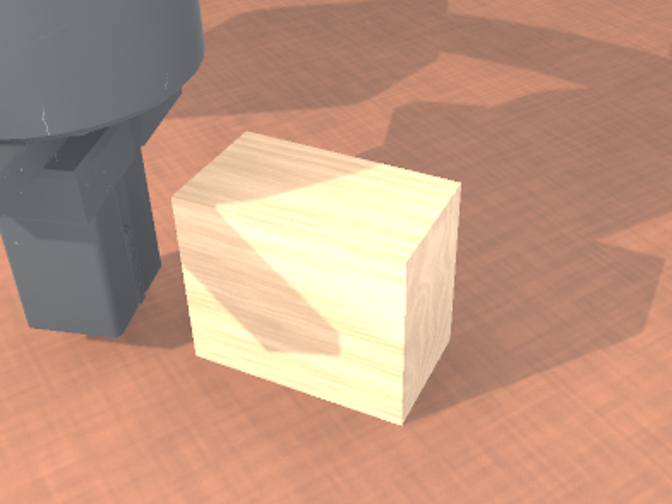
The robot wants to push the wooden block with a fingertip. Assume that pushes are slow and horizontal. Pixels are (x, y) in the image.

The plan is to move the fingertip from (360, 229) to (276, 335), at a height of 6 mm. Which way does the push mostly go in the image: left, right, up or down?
down

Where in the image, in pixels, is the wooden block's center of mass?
(321, 273)

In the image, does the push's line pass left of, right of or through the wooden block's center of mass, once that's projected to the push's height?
Left of it

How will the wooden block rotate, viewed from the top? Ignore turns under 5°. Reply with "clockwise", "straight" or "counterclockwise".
counterclockwise
